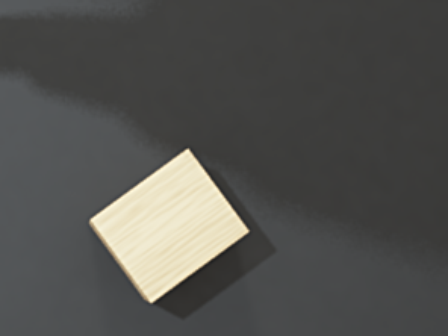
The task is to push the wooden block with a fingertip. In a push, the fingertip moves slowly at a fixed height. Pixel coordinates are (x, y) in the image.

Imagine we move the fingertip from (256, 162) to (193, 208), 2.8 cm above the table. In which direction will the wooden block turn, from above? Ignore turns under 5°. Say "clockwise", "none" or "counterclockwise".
none
